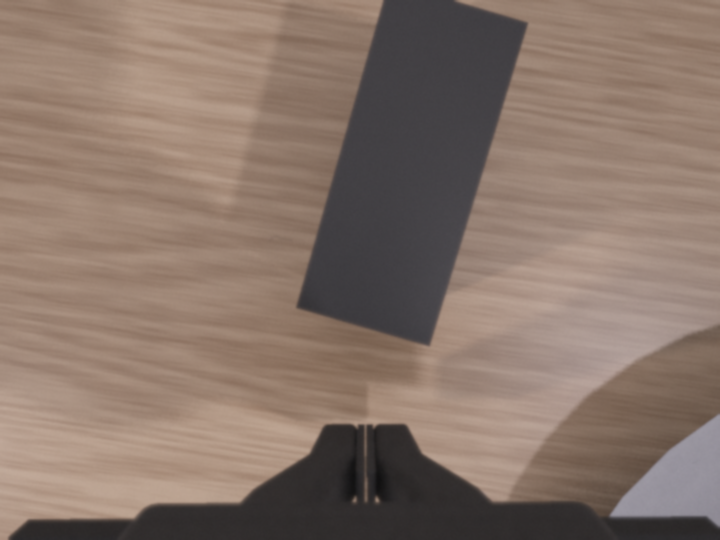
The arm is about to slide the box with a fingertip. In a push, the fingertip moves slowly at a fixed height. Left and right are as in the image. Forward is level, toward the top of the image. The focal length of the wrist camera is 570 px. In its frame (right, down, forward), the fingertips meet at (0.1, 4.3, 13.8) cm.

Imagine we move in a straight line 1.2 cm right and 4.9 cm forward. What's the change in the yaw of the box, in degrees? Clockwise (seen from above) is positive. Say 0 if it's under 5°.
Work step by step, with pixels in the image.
The push goes from (365, 446) to (417, 242).
In the image, it goes mostly up.
The center of mass is at (401, 178).
The push's line passes right of the center of mass.
Pushing up, right of the center of mass, turns it counterclockwise.
Answer: -17

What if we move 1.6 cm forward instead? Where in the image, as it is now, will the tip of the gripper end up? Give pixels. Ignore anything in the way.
(365, 380)

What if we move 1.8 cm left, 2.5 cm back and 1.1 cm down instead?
(296, 520)
